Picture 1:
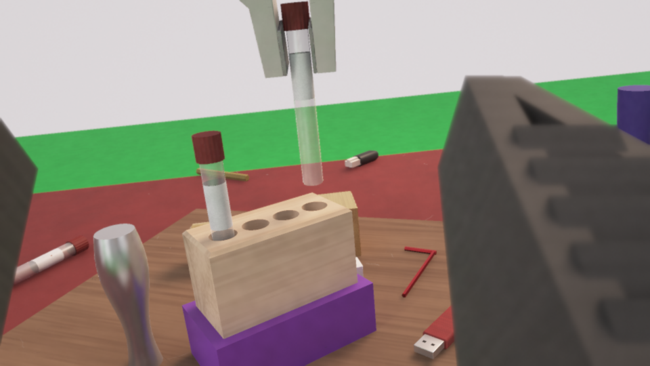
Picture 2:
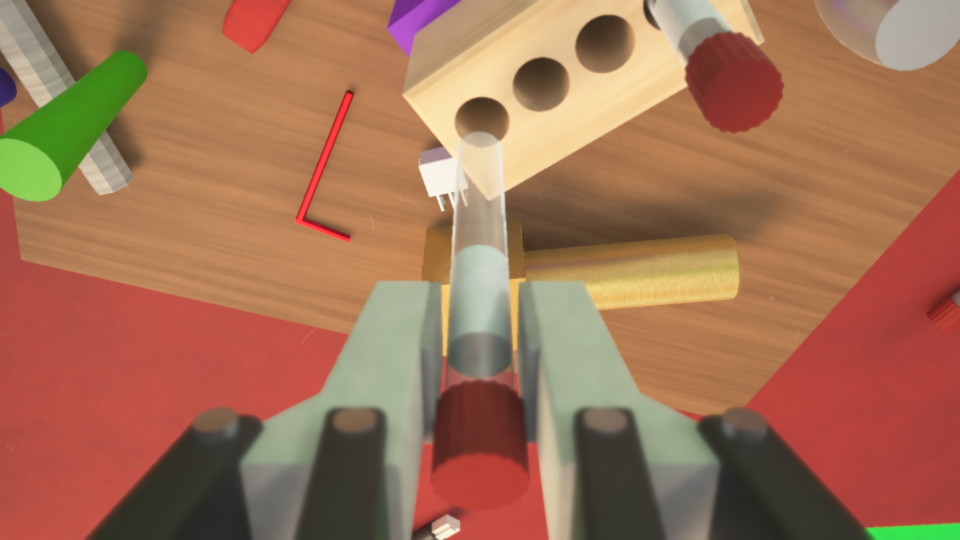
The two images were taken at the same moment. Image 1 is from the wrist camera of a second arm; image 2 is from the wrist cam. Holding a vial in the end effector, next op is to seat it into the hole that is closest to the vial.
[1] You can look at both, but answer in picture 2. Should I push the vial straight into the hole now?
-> Yes. It's lined up and straight, so push it straight in.
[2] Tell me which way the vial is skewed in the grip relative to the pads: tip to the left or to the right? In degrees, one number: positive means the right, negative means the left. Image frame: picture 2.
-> 0
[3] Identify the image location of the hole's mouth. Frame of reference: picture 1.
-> (314, 206)
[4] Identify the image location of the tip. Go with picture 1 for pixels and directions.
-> (313, 182)
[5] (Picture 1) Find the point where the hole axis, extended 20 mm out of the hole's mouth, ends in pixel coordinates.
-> (310, 172)
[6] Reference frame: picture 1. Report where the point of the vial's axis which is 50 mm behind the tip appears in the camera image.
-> (303, 92)
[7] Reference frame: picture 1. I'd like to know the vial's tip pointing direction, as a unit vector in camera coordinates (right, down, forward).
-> [0.09, 0.95, 0.31]
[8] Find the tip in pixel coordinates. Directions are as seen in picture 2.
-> (479, 149)
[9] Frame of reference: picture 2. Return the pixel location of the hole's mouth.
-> (482, 122)
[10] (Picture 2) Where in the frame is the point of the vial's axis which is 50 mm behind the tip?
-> (479, 278)
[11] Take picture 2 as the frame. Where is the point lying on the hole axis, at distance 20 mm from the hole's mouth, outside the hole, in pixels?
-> (482, 160)
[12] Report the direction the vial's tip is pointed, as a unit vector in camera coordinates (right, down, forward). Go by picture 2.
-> [0.00, -0.63, 0.78]
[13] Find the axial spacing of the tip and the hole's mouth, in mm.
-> 13.6 mm
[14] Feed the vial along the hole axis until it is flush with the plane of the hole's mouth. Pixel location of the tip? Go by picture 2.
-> (479, 124)
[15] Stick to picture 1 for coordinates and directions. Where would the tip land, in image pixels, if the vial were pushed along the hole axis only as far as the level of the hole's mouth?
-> (315, 205)
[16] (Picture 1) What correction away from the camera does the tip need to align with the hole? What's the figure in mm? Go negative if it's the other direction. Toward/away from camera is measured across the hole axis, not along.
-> -0.6
